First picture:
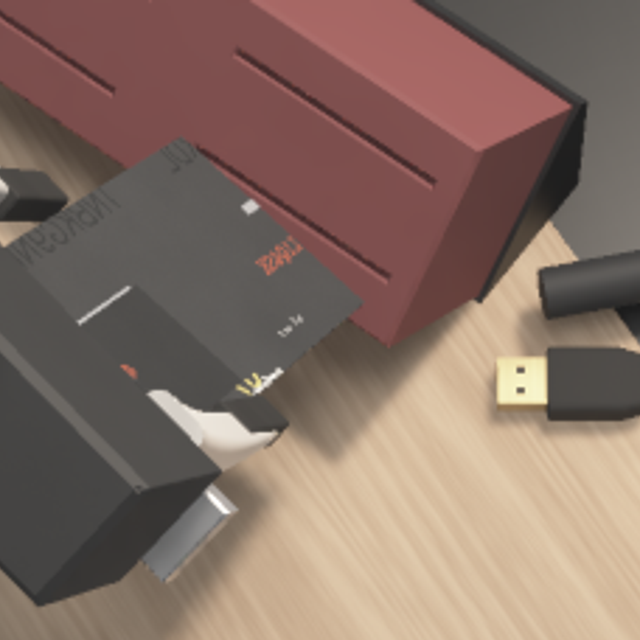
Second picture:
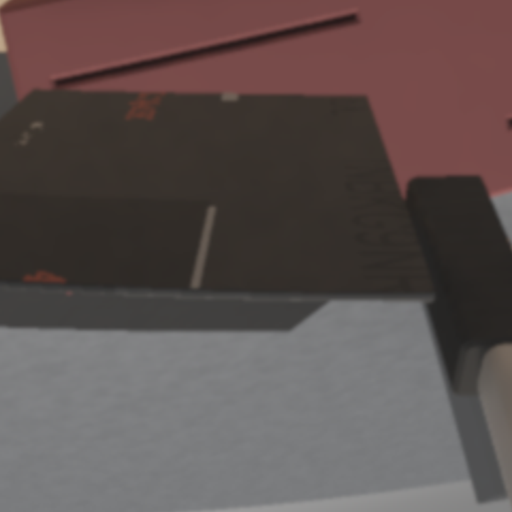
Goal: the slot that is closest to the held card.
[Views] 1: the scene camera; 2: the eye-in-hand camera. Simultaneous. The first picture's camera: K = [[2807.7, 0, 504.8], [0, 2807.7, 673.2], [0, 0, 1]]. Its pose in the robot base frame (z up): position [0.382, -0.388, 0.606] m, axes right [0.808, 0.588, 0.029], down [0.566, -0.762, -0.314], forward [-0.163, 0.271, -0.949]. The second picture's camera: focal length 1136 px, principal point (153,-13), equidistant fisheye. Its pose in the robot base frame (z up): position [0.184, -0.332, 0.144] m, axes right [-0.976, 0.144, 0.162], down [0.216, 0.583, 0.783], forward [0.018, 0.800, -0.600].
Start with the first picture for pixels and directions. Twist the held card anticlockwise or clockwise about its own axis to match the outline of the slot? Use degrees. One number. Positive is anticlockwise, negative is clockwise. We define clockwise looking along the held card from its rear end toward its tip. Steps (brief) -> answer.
Across its tip, its midline runs from (185,141) to (359,299)
Matched to the slot, that would run from (174,161) to (371,279)
So it's rolled about 13° clockwise
=> 13
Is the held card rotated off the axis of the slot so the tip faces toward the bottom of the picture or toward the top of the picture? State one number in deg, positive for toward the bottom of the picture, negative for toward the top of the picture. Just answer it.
-5
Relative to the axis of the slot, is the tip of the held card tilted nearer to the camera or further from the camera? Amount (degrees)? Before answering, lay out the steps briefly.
Tip at (272,220)
50 mm back along its center line: (176,290)
If it were straight, that would be at (153,275)
The difference has a component of 13.1 px nearer to the camera
At about 4.0 px/mm, that's 13.1 / 4.0 = 3.3 mm
Its rear end leans asin(3.3 / 50) = 4° that way, so its tip points further from the camera
=> 4° further
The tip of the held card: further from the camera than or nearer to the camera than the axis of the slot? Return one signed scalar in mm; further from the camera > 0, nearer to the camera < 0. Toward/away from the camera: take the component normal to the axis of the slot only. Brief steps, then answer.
Tip at (272,220), slot at (290,212)
Gap along the axis ≈ 16.4 mm
Pushed straight in, it lands at (308,203)
Its miss has a component of 19.9 px nearer to the camera
Scale that way ≈ 3.76 px/mm
Offset = 19.9 / 3.76 = 5.3 mm
=> -5.3
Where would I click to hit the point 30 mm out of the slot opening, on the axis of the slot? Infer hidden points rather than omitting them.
(223,243)
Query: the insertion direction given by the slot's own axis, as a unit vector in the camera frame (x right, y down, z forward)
[0.42, -0.36, 0.83]
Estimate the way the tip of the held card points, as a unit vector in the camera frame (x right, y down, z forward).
[0.33, -0.43, 0.84]
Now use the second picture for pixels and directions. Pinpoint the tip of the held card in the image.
(198,95)
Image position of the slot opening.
(205,50)
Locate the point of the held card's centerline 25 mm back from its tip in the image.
(185,131)
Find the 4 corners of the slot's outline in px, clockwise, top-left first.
(58,78), (351,13), (352,21), (60,86)
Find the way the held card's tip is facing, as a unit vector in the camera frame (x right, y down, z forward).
[0.11, -0.11, 0.99]
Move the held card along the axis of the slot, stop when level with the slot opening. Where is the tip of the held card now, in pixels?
(194,78)
